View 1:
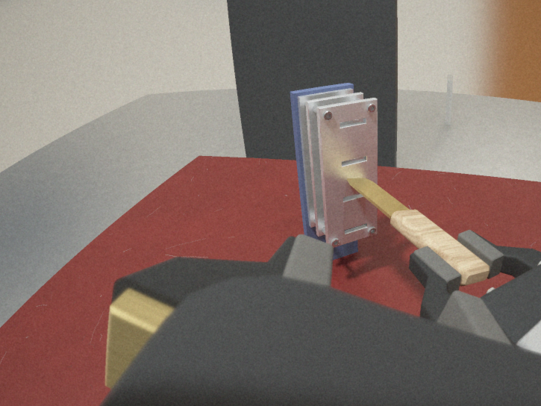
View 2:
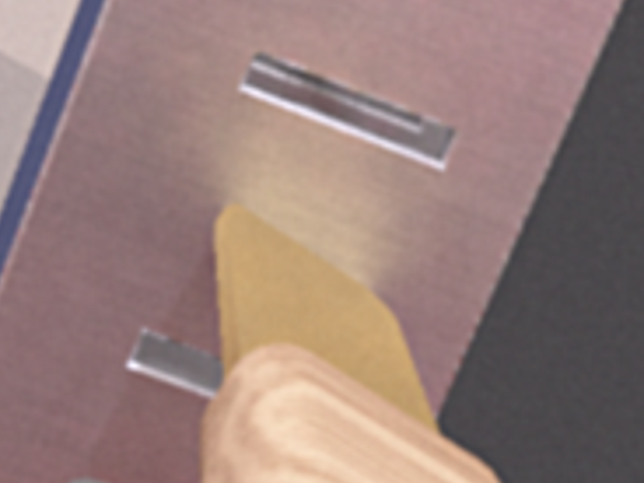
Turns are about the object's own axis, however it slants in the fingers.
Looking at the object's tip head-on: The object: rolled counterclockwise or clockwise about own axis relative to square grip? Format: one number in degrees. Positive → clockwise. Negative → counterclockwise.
-12

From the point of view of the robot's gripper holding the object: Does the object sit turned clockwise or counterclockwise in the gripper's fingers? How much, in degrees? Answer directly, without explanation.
clockwise, 12 degrees

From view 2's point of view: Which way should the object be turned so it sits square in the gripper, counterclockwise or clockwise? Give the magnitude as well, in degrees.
counterclockwise, 12 degrees
